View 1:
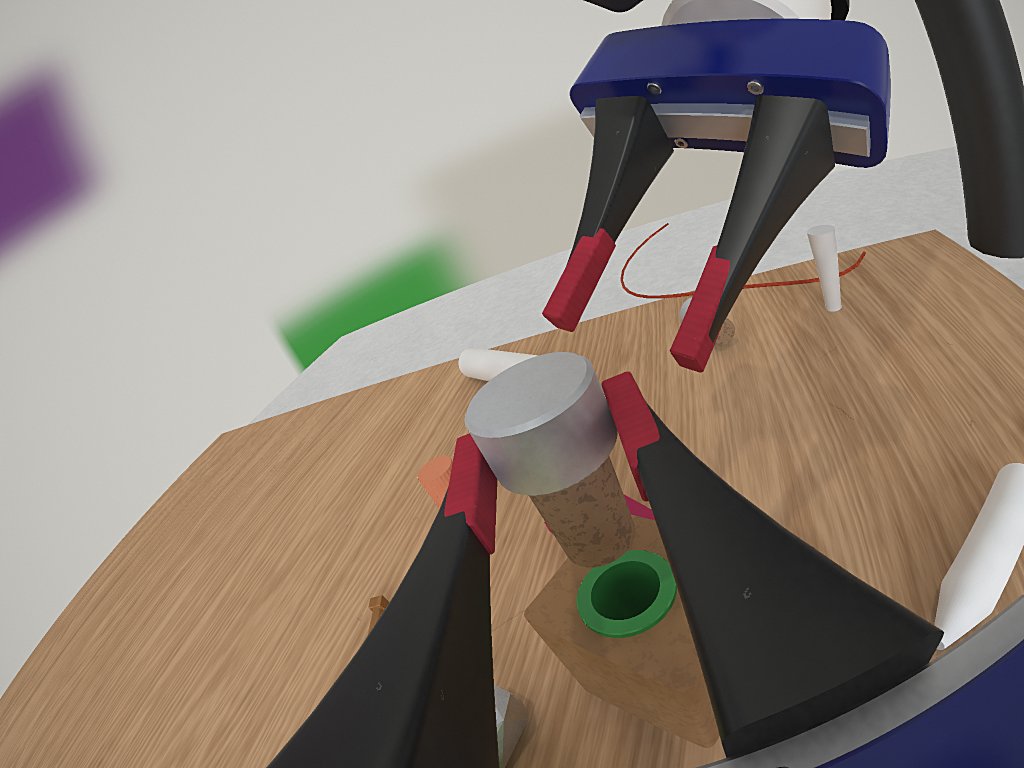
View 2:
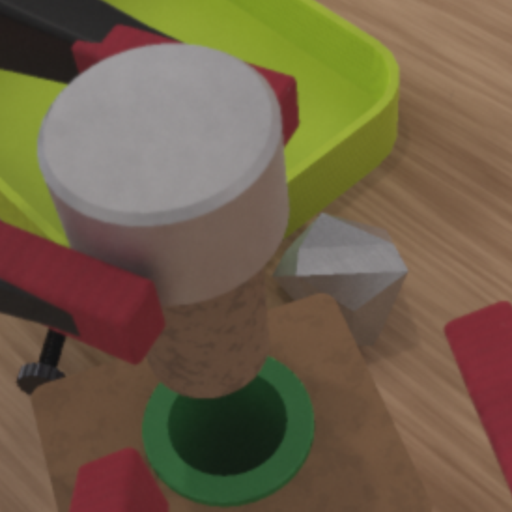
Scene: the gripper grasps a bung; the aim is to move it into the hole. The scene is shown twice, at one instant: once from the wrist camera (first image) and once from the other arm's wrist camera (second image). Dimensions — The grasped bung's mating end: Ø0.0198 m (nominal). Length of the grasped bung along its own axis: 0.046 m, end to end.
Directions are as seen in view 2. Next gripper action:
It's lined up and straight, so push it straight in.
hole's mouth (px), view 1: (624,589)
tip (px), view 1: (599,537)
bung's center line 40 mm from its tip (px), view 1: (537,412)
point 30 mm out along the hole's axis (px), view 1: (591,522)
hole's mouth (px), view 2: (227,421)
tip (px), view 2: (207,344)
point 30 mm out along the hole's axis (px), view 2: (204,322)
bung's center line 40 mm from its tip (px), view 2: (165,160)
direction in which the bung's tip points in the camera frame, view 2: [0.11, 0.54, 0.84]
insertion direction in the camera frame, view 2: [0.11, 0.54, 0.84]
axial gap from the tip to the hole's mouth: 24 mm
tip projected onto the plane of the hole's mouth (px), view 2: (225,421)
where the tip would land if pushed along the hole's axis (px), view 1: (625,590)
